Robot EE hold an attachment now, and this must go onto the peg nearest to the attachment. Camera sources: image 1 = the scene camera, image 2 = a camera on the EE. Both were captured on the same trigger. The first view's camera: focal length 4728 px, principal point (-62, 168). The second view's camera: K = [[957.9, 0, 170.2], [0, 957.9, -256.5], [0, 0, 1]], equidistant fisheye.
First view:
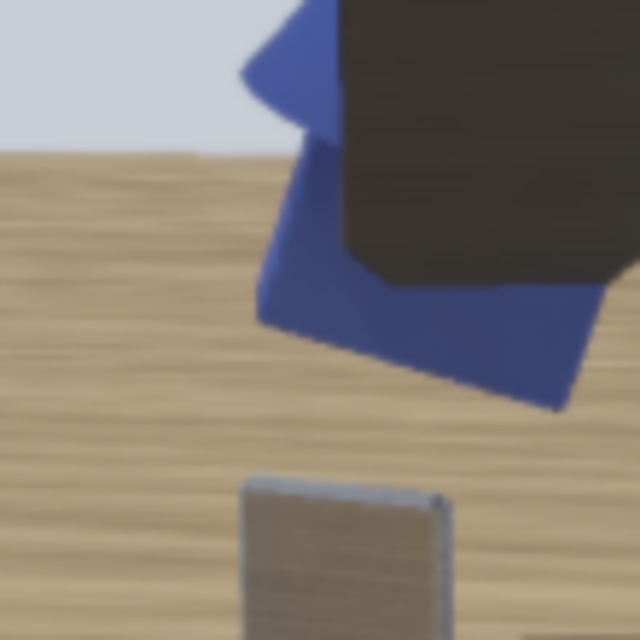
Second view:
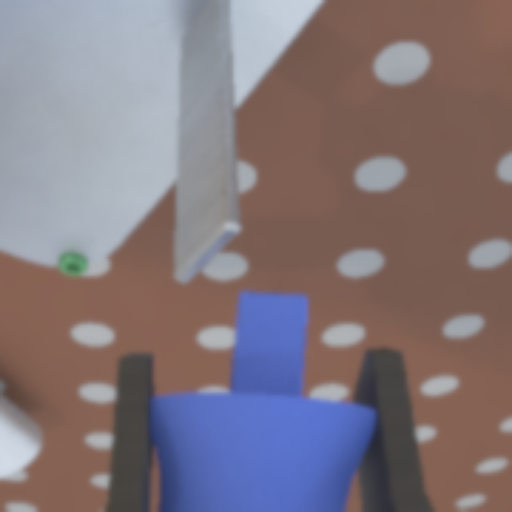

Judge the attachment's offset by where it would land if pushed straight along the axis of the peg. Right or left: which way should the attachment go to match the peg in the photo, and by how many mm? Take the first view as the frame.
Left, 3.3 mm
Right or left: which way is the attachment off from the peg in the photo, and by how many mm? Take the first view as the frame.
Right, 3.3 mm
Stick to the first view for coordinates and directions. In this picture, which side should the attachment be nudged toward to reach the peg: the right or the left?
It should be nudged toward the left.
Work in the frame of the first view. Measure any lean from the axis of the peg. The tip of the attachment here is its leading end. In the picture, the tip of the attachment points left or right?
left
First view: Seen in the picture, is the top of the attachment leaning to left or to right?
right
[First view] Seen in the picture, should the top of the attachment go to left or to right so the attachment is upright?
left
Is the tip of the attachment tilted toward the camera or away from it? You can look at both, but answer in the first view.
away
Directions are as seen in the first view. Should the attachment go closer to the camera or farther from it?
Closer
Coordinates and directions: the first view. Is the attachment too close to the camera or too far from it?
Too far
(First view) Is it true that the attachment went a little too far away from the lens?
Yes
